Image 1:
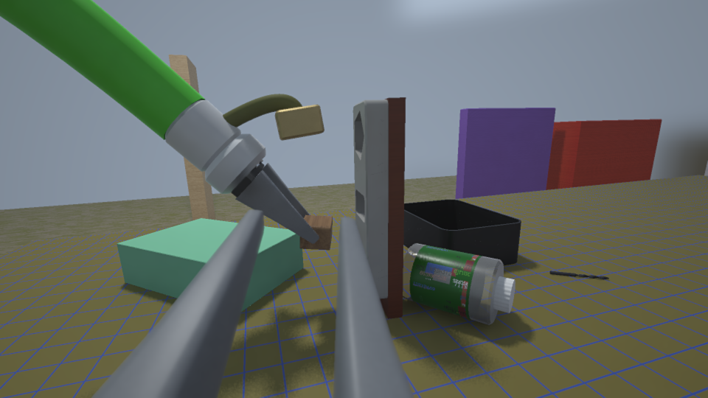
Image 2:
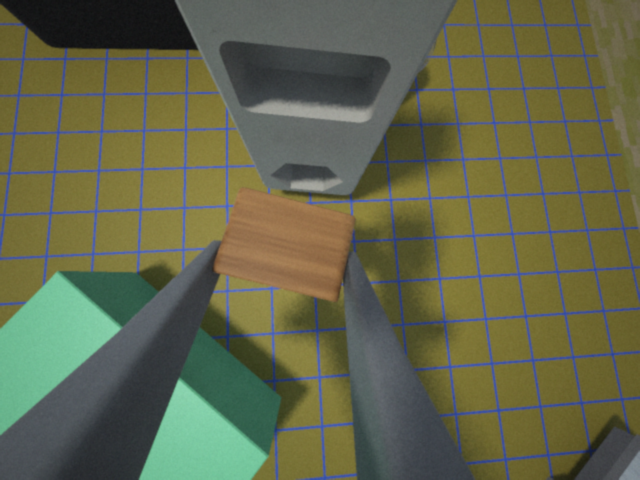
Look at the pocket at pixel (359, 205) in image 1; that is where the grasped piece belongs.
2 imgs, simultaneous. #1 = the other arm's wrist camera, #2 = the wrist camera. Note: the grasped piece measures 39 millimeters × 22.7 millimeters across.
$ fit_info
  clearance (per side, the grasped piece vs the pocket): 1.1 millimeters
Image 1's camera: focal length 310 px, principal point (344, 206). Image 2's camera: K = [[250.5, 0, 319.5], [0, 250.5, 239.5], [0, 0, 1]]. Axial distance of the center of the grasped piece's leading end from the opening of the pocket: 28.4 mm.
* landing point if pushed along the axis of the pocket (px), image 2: (304, 138)
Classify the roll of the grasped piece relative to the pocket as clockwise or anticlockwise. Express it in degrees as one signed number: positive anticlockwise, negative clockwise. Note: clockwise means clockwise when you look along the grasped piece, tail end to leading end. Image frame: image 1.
-1
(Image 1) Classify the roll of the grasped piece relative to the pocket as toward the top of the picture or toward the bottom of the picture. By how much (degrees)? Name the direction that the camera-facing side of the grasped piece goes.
down, 1 deg
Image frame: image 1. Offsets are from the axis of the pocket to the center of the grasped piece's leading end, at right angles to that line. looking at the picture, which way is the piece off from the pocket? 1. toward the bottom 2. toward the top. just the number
1
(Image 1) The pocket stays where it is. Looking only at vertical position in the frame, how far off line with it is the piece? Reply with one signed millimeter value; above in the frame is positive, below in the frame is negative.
-24 mm
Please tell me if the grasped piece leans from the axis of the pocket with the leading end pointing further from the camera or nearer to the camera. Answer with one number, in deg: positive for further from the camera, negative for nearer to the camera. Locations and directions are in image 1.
-8
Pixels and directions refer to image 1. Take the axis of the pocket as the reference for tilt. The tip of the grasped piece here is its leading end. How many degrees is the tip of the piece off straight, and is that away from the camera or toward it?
8°, toward the camera
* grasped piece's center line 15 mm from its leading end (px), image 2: (287, 251)
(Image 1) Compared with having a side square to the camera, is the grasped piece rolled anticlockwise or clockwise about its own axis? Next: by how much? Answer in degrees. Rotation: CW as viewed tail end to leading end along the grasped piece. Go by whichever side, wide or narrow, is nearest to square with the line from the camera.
clockwise, 19 deg
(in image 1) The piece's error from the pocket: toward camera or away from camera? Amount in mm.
Away from camera, 8 mm.
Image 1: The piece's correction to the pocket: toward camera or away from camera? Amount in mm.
Toward camera, 8 mm.
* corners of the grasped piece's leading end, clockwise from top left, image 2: (239, 185), (356, 215), (344, 232), (252, 208)
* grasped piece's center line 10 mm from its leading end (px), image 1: (321, 231)
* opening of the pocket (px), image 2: (306, 89)
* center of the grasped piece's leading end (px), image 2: (298, 211)
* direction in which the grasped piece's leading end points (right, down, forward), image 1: [1.00, 0.05, 0.00]
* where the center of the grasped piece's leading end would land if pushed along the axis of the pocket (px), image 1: (360, 230)
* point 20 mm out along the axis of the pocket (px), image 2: (300, 157)
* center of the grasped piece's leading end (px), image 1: (331, 232)
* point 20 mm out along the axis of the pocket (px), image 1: (339, 206)
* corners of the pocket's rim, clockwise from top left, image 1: (355, 188), (364, 196), (364, 223), (356, 212)
